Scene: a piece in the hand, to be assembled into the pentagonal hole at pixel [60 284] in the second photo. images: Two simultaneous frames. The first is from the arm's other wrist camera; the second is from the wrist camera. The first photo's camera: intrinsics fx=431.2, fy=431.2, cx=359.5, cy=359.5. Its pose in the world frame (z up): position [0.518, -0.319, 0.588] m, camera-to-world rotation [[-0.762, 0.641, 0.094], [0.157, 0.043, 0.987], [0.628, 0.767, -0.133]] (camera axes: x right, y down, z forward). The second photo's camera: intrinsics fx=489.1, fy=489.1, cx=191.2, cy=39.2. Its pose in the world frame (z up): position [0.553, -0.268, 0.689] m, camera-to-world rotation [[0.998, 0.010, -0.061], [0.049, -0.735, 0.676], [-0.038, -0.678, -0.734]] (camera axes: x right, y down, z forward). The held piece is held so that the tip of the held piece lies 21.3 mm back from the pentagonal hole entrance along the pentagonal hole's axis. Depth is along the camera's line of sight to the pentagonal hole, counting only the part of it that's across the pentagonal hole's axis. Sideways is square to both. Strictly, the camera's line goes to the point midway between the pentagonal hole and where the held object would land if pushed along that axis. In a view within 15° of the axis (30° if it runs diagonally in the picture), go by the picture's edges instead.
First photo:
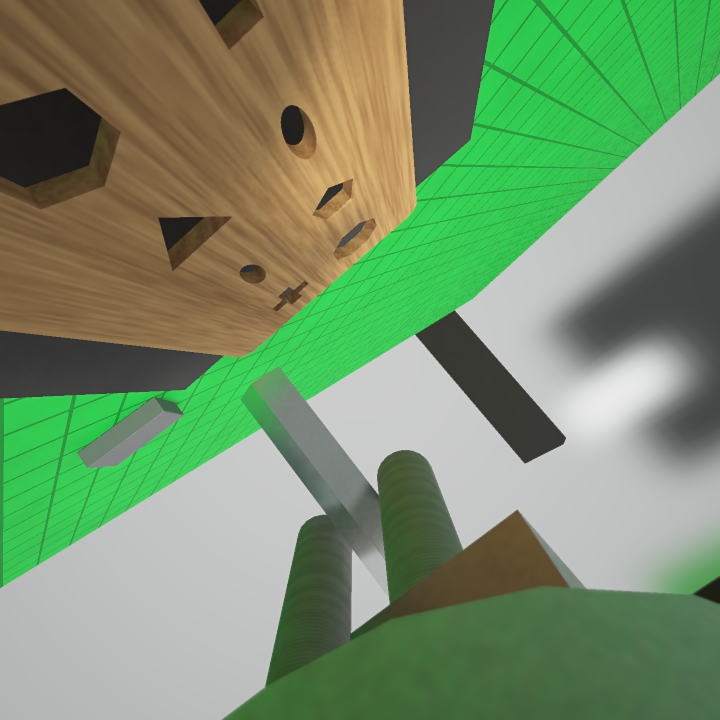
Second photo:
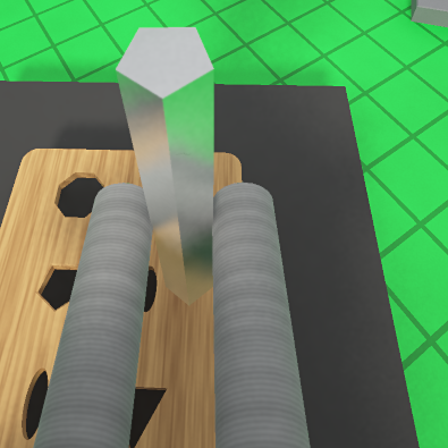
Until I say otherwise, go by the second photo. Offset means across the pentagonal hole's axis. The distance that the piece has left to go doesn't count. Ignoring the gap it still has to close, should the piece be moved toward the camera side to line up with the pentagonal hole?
No
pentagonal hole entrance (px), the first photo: [335, 201]
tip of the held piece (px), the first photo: [262, 382]
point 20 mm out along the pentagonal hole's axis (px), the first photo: [392, 268]
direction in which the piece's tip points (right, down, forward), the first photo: [-0.62, -0.77, 0.13]
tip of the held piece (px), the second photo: [189, 278]
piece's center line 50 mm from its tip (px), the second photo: [178, 180]
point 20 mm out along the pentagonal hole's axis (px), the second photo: [41, 259]
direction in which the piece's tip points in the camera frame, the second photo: [0.03, 0.68, 0.74]
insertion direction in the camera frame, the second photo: [0.04, 0.68, 0.73]
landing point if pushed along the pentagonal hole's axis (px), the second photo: [192, 303]
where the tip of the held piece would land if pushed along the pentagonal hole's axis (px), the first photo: [205, 308]
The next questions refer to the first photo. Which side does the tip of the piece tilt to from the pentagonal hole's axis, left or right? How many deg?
0 degrees
